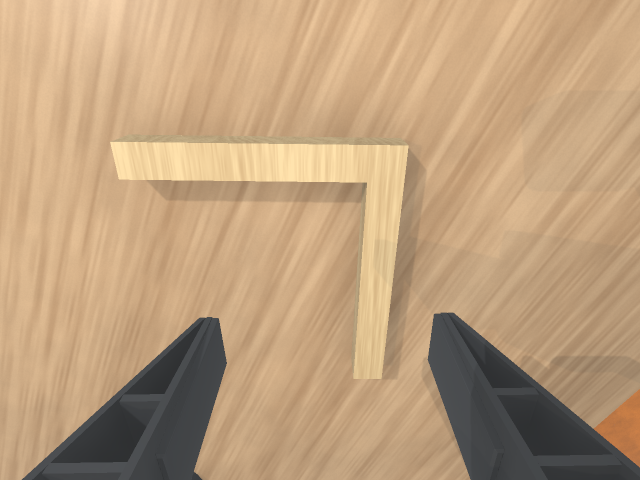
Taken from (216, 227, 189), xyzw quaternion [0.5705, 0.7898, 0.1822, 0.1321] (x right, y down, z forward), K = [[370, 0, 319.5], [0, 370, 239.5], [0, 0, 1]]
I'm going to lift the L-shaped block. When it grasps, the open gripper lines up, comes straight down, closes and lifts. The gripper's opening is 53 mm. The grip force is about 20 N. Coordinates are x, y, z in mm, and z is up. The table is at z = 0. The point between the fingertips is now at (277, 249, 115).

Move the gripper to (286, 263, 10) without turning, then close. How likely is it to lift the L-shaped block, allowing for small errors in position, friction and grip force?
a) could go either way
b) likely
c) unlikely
a

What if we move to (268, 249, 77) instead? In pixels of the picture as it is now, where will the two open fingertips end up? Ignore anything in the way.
(254, 246) and (411, 242)

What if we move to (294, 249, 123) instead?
(201, 414) and (409, 410)

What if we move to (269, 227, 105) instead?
(156, 272) and (356, 268)

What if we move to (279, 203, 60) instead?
(134, 216) and (276, 213)

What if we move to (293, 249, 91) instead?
(230, 326) and (390, 323)

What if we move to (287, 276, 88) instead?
(313, 328) and (468, 325)
